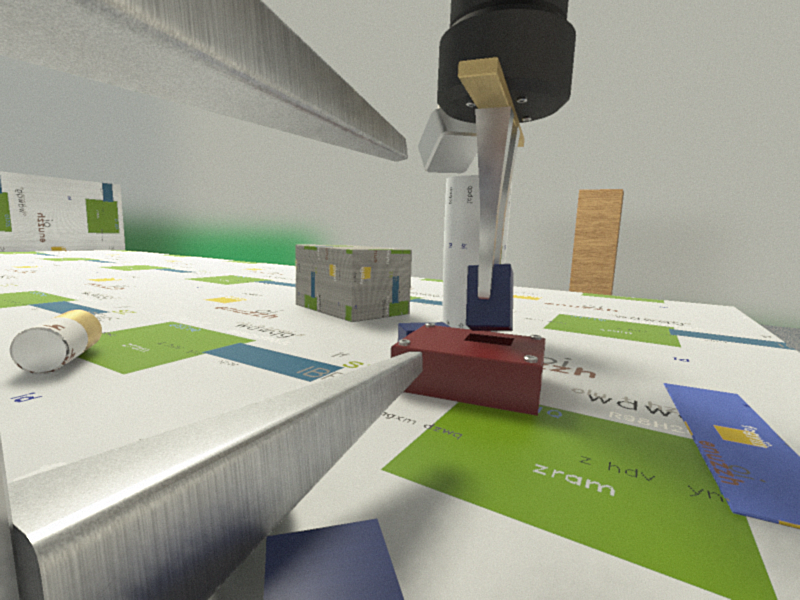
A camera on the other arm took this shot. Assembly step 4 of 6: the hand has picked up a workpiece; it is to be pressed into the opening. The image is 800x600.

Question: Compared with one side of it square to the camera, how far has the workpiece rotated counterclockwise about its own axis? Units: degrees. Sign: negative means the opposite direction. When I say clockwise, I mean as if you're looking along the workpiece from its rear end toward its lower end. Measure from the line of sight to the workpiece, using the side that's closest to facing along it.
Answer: -8
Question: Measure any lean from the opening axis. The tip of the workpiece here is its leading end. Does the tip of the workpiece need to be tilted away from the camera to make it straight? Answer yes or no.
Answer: yes
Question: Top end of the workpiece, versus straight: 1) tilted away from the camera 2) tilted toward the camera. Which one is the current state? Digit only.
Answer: 1
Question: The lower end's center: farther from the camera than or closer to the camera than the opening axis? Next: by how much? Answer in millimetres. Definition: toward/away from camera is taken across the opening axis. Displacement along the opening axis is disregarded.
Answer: Hard to tell from this view: probably between 9.0 mm closer and 1.0 mm farther. I'd look again from closer, or from another side.
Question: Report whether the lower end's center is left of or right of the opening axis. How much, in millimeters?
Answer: 0.2 mm left
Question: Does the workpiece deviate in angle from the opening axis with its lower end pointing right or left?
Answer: right
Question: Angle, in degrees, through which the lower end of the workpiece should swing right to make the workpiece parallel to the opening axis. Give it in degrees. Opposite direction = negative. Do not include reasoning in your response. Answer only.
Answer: -3
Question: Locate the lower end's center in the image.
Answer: (489, 329)
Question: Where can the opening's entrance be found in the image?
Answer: (489, 339)
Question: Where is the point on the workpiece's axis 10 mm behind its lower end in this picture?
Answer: (490, 311)
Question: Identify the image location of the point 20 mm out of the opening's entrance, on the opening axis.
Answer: (491, 304)
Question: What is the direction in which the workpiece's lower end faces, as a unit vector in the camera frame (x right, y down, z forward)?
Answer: [-0.07, 0.97, -0.22]
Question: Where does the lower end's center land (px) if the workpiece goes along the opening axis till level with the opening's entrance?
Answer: (488, 339)
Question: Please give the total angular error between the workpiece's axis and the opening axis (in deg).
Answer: 22
